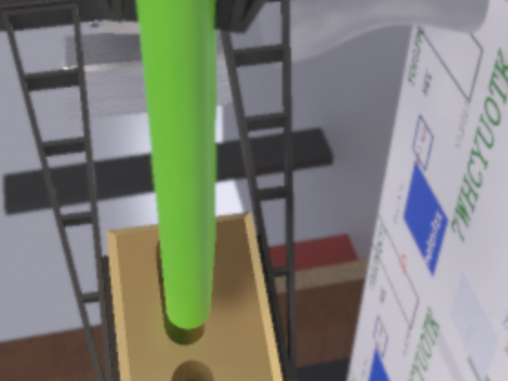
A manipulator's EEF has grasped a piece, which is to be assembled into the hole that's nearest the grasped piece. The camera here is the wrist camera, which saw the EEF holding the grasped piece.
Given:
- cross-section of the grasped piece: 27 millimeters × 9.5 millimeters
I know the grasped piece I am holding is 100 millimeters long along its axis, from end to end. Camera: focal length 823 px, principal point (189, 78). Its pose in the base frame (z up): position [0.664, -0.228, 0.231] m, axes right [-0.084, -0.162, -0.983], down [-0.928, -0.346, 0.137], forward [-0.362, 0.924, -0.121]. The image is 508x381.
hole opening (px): (179, 287)
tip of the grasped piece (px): (191, 271)
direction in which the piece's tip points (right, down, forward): [0.02, 0.65, 0.76]
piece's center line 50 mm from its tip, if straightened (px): (195, 192)
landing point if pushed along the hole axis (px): (191, 287)
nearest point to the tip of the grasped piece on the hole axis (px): (179, 270)

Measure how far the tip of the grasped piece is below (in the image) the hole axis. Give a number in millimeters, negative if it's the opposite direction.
0.1

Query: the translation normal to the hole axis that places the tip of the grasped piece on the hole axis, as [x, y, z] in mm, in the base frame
[0.3, 0.5, 2.6]

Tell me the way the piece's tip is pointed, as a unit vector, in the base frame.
[-0.88, 0.47, -0.02]

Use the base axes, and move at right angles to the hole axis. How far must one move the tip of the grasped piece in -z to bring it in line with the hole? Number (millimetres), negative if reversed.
-2.6

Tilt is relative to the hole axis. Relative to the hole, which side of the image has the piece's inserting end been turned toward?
Right

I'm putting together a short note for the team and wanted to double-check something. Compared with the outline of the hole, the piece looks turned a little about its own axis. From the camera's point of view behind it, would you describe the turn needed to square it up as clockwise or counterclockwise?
Counterclockwise

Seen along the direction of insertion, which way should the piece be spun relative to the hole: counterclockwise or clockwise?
It should be spun counterclockwise.

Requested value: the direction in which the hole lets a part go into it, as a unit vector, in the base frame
[-0.76, 0.65, -0.03]

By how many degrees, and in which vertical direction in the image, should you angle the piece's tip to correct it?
12° up

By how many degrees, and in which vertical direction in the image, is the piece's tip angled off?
12° down
